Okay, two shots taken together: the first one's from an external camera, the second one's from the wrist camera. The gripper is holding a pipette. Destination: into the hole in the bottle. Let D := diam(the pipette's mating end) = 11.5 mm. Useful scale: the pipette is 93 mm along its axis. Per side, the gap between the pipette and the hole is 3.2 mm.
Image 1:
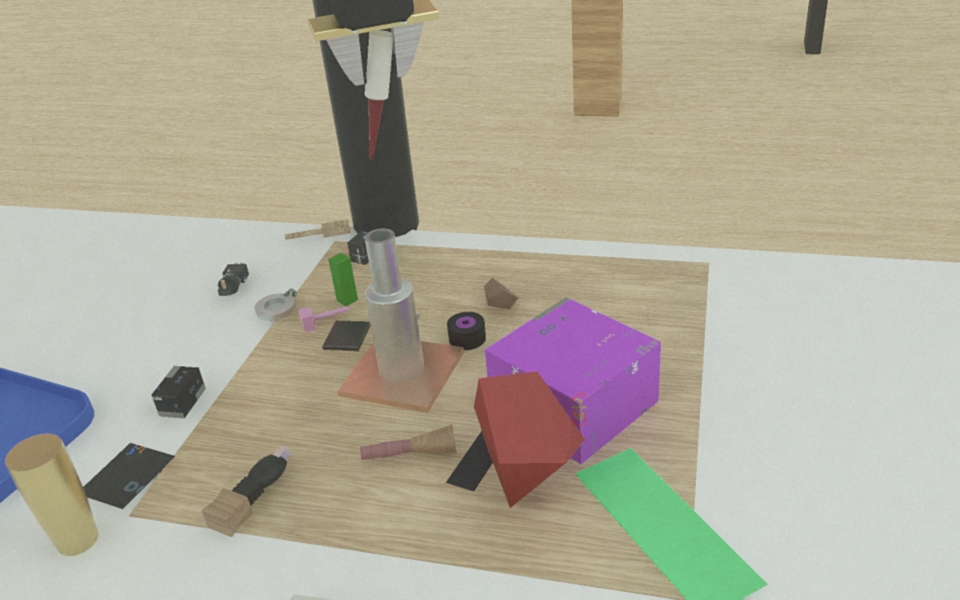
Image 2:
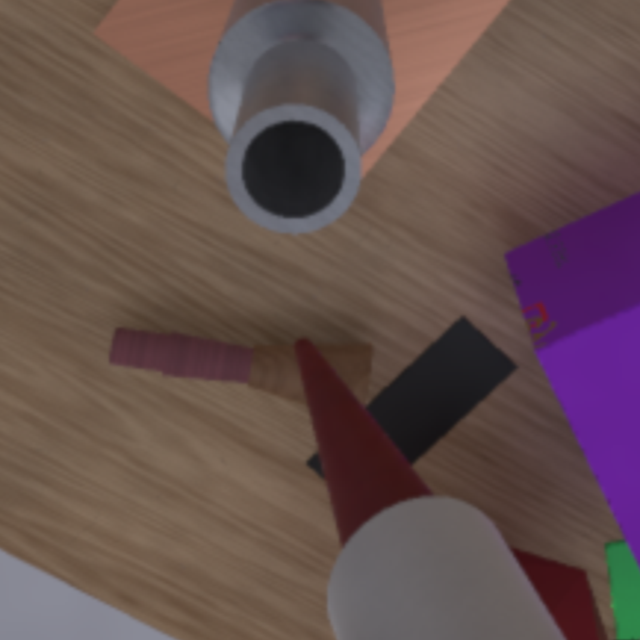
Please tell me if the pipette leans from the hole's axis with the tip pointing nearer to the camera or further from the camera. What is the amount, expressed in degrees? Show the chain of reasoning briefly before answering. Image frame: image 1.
If it were straight, the pipette would be seen about 66° from end-on
It's seen about 70° from end-on
Its back end leans 70 - 66 = 4° further from the camera, so its tip points nearer to the camera
Final answer: nearer, 4°
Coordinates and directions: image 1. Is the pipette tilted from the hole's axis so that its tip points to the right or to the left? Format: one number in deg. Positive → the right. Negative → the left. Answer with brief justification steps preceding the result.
Tip at [371, 158]
50 mm back along its center line: [376, 93]
If it were straight, that would be at [360, 94]
The difference has a component of 16.1 px to the right
At about 1.4 px/mm, that's 16.1 / 1.4 = 11.5 mm
Its back end leans asin(11.5 / 50) = 13° that way, so its tip points to the left
Final answer: -13
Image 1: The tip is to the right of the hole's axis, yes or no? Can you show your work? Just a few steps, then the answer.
Tip at [371, 158], hole at [379, 235]
Gap along the axis ≈ 65.4 mm
Pushed straight in, it lands at [383, 234]
Its miss has a component of 4.1 px to the right
Scale that way ≈ 1.27 px/mm
Offset = 4.1 / 1.27 = 3.2 mm
Final answer: yes
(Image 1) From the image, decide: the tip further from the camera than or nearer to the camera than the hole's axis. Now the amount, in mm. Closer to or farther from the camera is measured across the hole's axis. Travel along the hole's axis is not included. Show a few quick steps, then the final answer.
Image 1: tip at [371, 158], hole at [379, 235]
Image 2: tip at [302, 345], hole at [293, 169]
Let g be the gap along the axis, d the offset away from image 1's camera, and s the offset to the right in image 1
s ≈ 3.2 mm
In image 1 it looks 57.6 mm out along the axis: 0.88 g + 0.48 d = 57.6
In image 2 it looks 21.3 mm out along the axis: 0.33 g - 0.94 d + 0.04 s = 21.3
Solving: g = 65.2 mm, d = 0.4 mm
Final answer: further, 0.4 mm
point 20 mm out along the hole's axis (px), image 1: [375, 213]
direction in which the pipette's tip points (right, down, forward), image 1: [-0.14, 0.87, 0.48]
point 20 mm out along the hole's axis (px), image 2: [289, 211]
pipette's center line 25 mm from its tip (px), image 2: [353, 449]
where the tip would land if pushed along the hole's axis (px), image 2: [312, 169]
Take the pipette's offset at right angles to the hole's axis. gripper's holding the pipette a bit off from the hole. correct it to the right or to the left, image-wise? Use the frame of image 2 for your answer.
to the left
